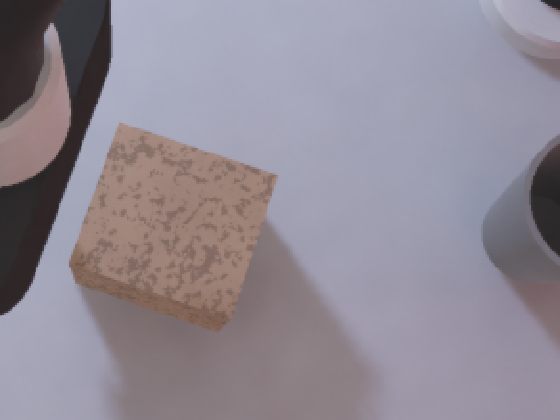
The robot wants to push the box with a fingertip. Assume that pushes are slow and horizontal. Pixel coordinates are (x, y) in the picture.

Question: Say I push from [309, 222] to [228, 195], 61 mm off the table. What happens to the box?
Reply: It slides, and turns counterclockwise by about 15° (seen from above).
